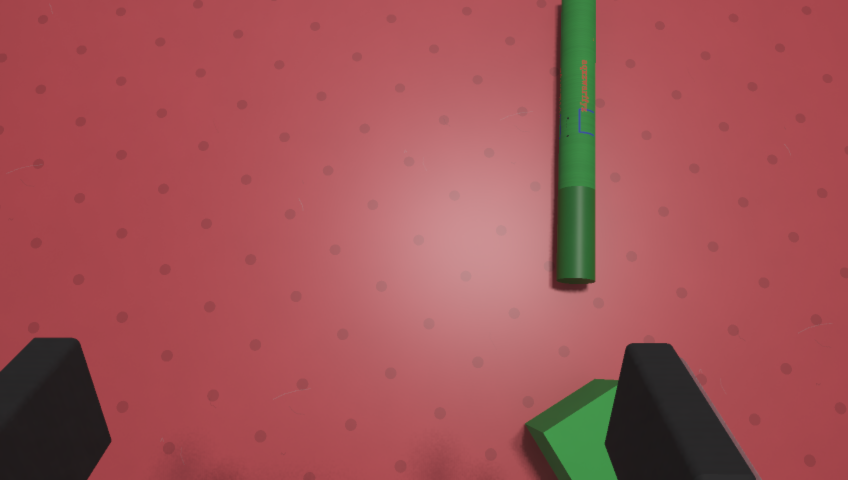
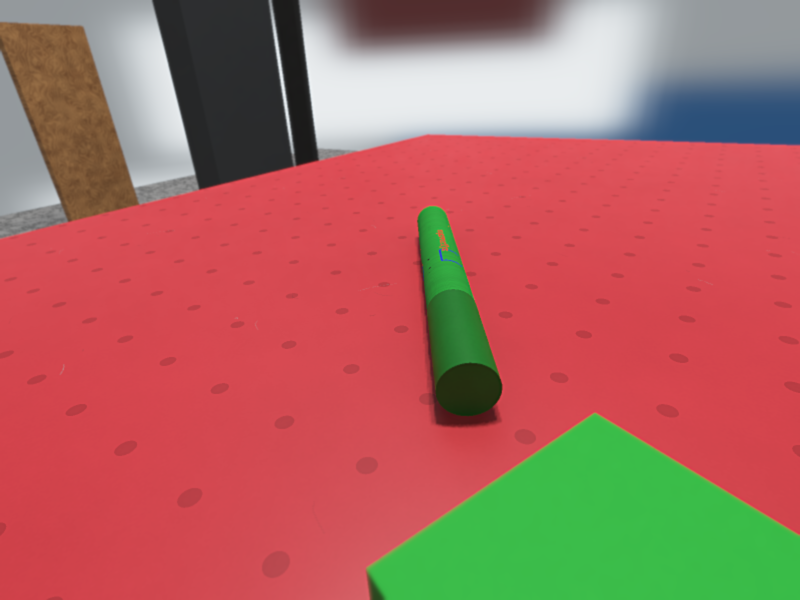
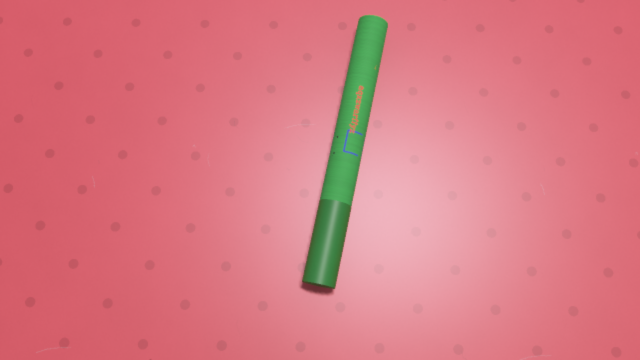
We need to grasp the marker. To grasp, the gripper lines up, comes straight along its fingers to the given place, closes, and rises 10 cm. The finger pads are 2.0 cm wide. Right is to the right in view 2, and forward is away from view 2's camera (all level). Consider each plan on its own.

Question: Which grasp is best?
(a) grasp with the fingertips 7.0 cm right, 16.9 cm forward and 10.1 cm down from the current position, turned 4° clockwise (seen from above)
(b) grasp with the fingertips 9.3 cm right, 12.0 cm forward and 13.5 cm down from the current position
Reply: (b)

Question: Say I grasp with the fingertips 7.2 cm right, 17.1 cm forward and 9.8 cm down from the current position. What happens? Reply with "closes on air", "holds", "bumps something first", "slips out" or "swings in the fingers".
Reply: closes on air

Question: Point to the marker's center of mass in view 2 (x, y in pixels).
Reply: (444, 274)

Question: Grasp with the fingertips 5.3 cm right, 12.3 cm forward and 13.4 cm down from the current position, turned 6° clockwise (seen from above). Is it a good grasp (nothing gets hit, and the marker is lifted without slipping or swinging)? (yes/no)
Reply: yes

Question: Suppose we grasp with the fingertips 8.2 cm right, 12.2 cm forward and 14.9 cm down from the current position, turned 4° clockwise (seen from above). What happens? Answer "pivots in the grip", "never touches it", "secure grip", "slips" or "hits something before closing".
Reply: hits something before closing
